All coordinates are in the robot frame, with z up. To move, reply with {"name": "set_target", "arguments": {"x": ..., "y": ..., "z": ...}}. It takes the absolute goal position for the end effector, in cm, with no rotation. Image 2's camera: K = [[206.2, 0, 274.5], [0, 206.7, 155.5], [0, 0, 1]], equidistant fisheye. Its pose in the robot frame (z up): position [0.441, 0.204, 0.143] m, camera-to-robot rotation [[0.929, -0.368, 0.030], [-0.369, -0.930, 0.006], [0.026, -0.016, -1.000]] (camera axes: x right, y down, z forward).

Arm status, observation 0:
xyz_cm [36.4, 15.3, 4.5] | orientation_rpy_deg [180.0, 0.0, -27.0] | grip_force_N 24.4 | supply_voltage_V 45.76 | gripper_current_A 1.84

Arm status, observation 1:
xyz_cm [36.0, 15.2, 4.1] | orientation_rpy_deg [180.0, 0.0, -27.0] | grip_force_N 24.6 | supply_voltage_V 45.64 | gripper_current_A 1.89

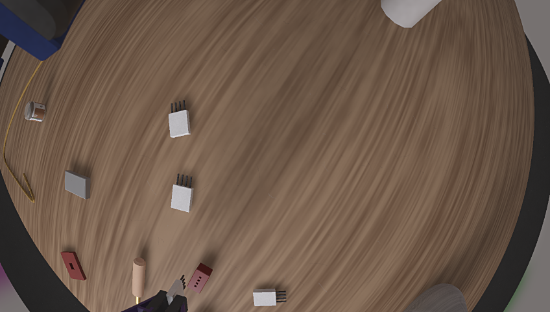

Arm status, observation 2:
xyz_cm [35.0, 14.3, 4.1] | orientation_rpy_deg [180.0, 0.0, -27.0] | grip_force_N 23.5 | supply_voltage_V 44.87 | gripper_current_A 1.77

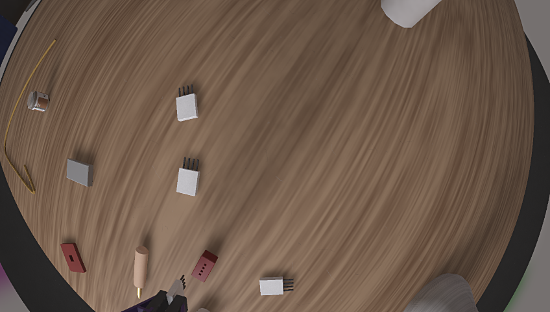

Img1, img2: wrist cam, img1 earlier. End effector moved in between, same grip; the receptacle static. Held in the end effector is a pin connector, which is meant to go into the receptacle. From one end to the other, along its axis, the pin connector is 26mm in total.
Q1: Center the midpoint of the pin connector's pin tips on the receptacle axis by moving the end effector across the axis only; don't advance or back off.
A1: {"name": "set_target", "arguments": {"x": 36.3, "y": 14.4, "z": 4.1}}
